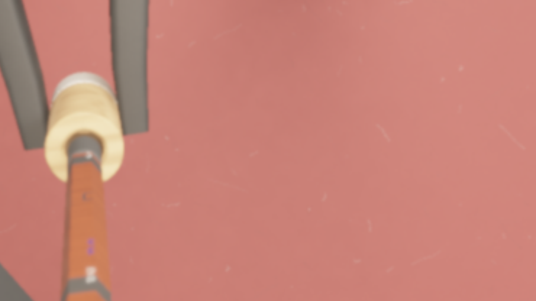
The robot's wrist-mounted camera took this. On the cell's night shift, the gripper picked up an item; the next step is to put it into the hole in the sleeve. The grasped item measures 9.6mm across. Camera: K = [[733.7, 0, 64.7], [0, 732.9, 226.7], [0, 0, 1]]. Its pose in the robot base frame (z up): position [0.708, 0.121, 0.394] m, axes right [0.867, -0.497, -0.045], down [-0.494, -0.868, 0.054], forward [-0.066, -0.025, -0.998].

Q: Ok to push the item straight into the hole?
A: Yes. It's lined up and straight, so guide it straight in.

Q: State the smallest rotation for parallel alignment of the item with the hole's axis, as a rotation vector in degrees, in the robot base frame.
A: [0, 0, 0]

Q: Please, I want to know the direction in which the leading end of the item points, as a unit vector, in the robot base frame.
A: [0.17, 0.34, -0.93]
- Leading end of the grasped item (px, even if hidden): (84, 151)
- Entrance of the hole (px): (84, 151)
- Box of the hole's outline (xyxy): [64, 131, 104, 169]
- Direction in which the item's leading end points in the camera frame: [0.02, -0.43, 0.90]
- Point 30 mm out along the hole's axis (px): (84, 191)
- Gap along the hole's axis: 0.2 mm
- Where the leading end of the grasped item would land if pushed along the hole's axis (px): (84, 151)
